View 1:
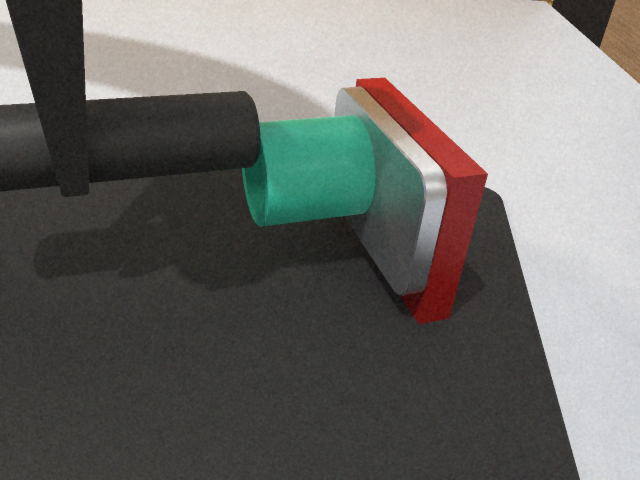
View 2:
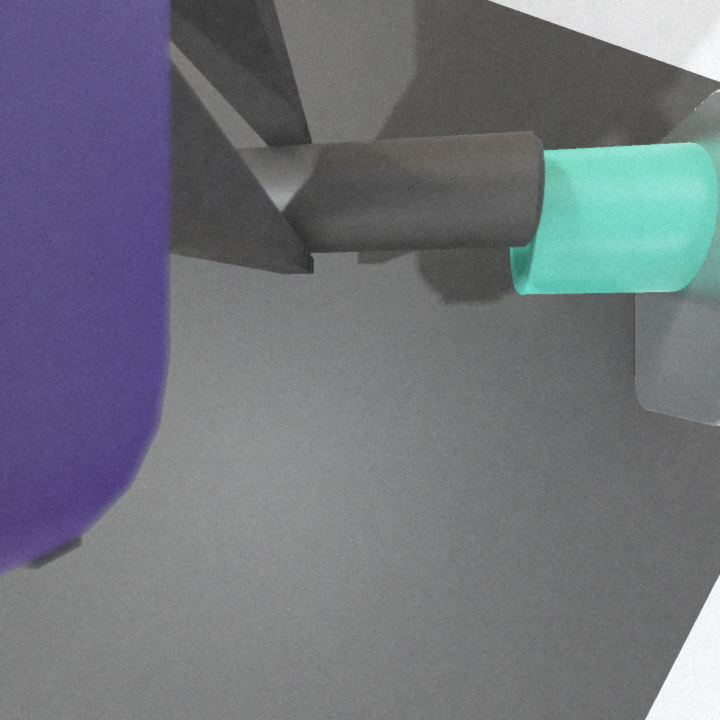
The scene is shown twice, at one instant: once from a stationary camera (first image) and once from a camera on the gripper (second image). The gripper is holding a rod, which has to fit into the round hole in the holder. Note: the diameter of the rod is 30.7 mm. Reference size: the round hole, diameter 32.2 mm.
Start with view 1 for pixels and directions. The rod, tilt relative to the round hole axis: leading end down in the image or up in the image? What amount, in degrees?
0°
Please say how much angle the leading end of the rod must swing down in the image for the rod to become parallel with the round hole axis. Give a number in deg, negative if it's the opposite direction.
0
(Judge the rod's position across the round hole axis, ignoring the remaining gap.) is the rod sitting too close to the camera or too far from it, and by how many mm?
too close to the camera, 5 mm
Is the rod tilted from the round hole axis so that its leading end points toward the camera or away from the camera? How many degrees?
0°
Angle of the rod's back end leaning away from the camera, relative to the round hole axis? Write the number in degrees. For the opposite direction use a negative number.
0
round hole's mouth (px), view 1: (253, 175)
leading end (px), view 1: (251, 129)
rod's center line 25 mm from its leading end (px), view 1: (190, 133)
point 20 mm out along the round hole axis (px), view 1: (206, 180)
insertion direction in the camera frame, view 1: [0.94, -0.13, 0.32]
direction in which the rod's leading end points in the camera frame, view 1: [0.94, -0.13, 0.32]
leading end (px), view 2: (533, 190)
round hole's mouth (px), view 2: (521, 225)
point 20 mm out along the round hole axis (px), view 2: (457, 227)
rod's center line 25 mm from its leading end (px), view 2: (443, 194)
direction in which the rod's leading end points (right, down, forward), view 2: [0.99, 0.00, -0.13]
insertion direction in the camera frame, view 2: [0.99, 0.00, -0.13]
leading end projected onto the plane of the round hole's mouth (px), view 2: (534, 190)
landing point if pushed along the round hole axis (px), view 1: (252, 129)
